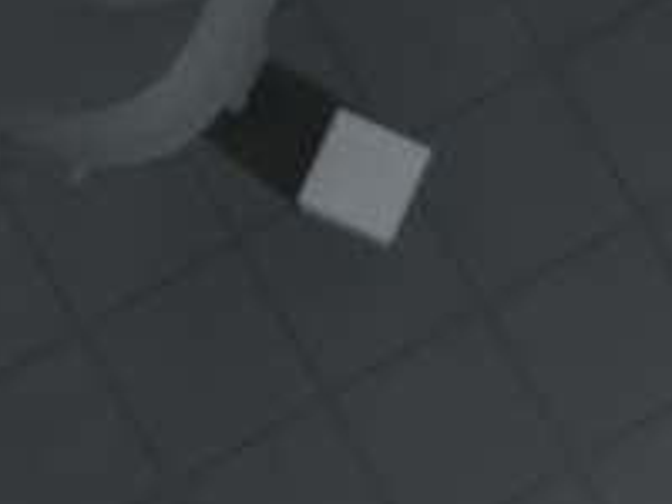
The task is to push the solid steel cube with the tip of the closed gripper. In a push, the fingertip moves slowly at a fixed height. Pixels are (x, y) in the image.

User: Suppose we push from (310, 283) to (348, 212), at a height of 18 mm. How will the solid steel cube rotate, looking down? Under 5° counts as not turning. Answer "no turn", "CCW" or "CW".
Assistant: no turn
